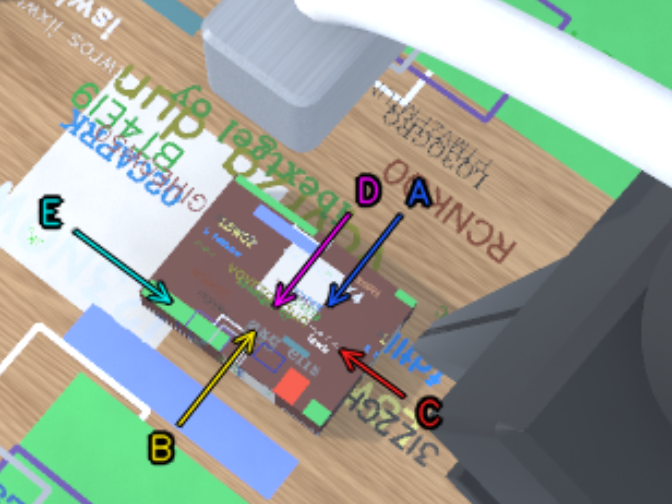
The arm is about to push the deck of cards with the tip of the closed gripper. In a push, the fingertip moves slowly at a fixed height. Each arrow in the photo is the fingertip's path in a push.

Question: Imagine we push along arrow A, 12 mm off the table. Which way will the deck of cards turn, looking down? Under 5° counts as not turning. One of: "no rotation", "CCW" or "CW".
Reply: CW
